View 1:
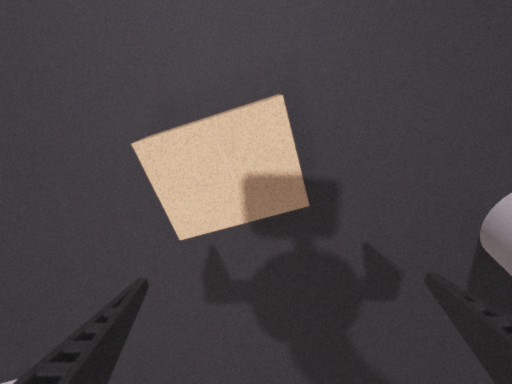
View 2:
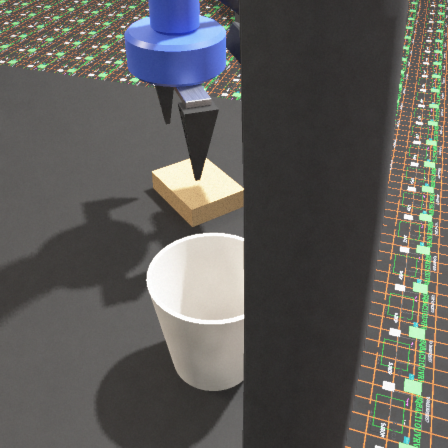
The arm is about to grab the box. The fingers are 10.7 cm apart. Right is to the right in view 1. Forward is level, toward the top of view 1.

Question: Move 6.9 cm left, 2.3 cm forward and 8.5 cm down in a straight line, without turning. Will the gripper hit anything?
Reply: Yes
